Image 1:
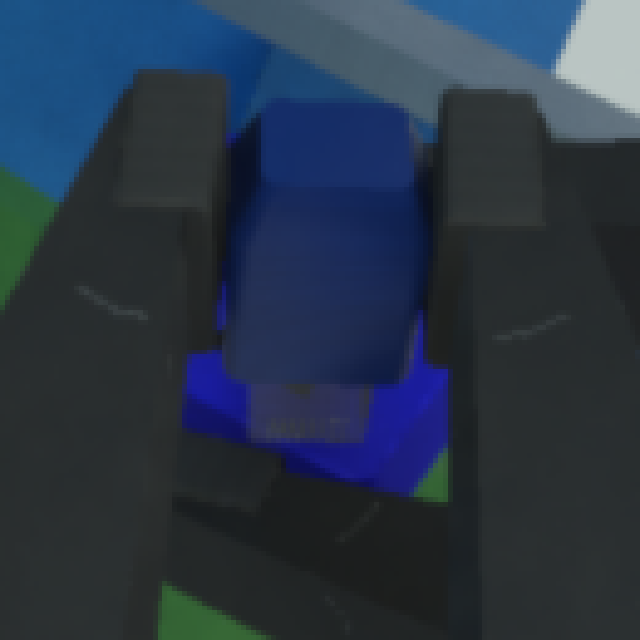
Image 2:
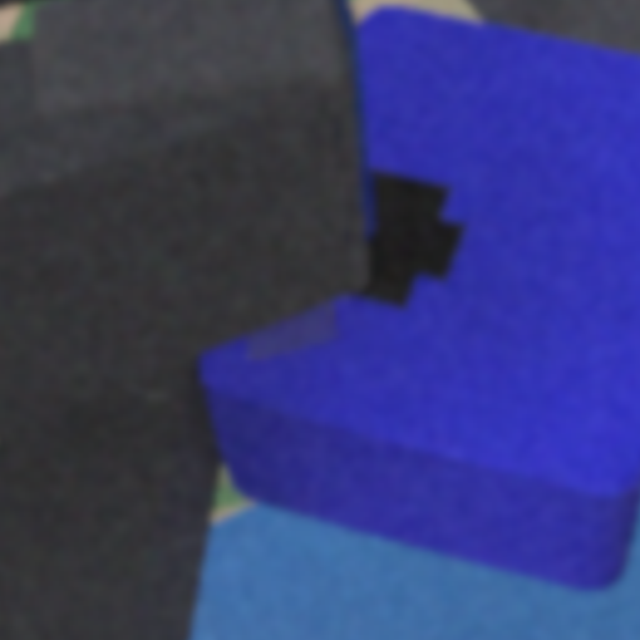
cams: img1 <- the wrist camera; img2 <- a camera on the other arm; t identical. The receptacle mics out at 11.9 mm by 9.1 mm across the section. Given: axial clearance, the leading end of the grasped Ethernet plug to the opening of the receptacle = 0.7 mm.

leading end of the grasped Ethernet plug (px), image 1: [304, 415]
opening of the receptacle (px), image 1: [275, 347]
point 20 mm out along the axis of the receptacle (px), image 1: [277, 222]
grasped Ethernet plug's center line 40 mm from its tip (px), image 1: [335, 148]
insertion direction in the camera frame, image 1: [-0.06, 0.78, 0.63]
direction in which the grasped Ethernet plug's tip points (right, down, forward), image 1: [-0.10, 0.76, 0.64]
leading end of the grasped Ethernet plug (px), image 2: [276, 287]
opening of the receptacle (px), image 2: [384, 235]
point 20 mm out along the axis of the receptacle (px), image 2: [374, 59]
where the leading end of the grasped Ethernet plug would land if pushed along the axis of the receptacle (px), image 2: [277, 293]
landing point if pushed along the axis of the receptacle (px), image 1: [304, 419]

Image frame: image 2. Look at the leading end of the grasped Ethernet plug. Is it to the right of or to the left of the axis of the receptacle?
left

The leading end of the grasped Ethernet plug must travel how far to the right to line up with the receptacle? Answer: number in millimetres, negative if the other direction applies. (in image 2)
9

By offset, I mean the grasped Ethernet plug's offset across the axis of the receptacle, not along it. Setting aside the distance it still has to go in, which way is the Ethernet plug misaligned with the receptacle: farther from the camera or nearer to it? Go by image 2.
Nearer

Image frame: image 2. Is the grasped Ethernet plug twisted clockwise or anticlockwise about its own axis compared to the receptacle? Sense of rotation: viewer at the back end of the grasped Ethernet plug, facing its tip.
anticlockwise

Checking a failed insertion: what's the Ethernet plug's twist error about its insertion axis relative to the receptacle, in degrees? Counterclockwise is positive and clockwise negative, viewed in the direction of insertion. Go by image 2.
34°

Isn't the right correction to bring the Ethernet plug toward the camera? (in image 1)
No

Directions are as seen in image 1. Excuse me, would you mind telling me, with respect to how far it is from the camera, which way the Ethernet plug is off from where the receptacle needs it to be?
Too near the camera
